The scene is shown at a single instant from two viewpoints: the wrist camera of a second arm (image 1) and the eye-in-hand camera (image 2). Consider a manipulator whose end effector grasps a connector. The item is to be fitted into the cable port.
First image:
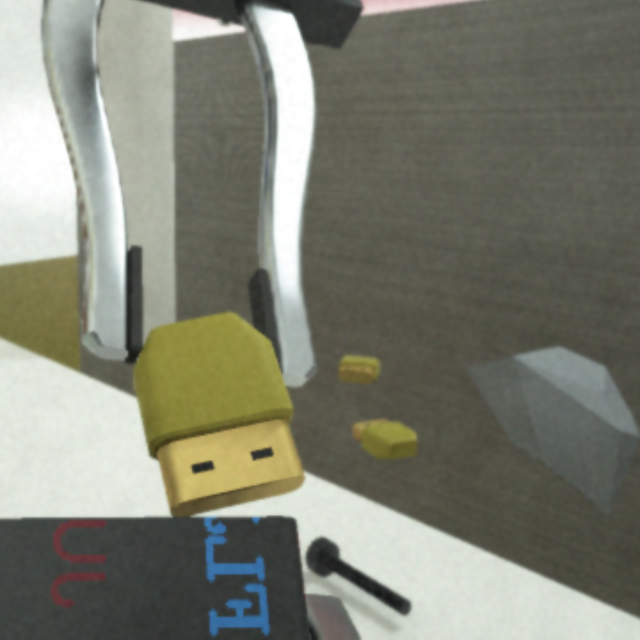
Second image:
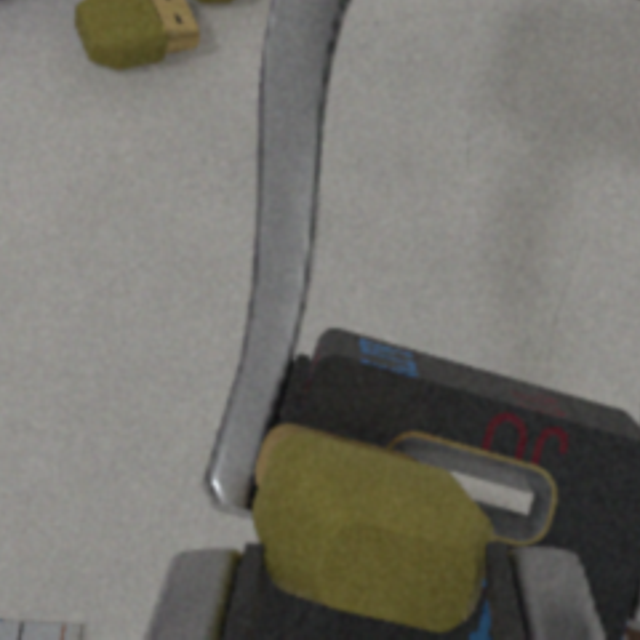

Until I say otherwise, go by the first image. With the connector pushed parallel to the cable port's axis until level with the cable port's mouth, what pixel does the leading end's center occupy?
x=241, y=538
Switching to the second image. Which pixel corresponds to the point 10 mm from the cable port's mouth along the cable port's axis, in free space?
x=477, y=518
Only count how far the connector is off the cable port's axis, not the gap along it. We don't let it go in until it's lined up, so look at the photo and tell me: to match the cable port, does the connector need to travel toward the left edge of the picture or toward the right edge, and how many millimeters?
Toward the right edge, 14 mm
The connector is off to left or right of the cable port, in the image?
Left
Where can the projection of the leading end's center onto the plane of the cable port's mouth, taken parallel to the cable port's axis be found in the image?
x=341, y=459
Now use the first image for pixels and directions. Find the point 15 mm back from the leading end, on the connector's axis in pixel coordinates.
x=211, y=397
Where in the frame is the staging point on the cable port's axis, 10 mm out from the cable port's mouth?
x=130, y=463
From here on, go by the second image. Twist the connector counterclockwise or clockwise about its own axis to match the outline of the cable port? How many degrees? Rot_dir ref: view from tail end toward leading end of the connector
2° counterclockwise
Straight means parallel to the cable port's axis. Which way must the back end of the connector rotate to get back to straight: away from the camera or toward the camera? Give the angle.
Toward the camera, 5°
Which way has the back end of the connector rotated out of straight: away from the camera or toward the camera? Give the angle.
Away from the camera, 5°
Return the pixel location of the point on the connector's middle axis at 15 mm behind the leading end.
x=370, y=527
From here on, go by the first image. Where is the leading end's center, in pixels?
x=238, y=498
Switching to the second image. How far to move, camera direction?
6 mm away from the camera.
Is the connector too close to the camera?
Yes.
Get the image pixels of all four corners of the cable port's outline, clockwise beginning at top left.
x=395, y=429, x=558, y=476, x=539, y=547, x=375, y=501
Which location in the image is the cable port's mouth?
x=467, y=488
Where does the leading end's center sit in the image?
x=341, y=473
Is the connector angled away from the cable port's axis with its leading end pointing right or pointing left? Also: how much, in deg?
10° left
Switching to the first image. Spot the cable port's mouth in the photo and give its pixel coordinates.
x=130, y=538
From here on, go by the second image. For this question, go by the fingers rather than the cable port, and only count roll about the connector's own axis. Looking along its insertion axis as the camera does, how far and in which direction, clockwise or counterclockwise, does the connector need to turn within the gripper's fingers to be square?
It needs to turn 18° counterclockwise in the fingers.
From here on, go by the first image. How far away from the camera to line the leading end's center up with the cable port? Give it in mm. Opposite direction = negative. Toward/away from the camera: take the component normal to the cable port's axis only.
-2
